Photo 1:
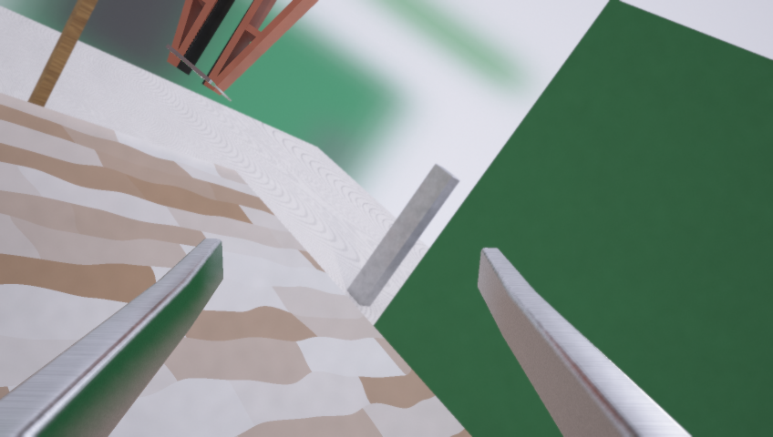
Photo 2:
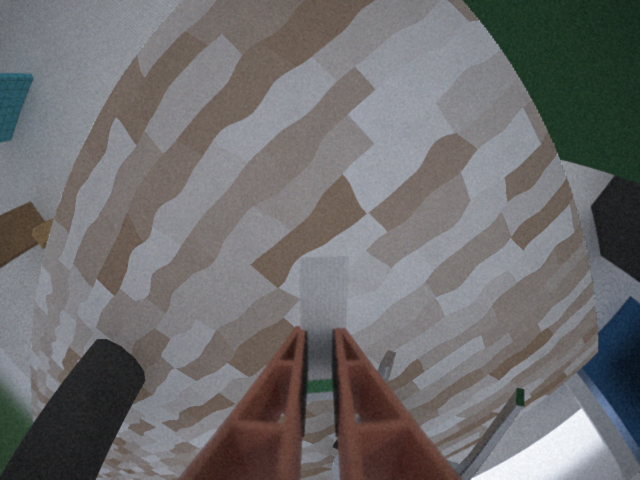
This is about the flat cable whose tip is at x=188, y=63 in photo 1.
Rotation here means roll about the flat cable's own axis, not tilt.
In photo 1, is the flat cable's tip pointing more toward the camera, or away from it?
Toward
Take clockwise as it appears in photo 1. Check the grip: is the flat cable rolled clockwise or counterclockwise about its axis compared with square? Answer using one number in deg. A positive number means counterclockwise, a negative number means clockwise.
-7
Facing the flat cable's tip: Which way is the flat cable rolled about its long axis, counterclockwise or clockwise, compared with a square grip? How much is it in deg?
7° clockwise
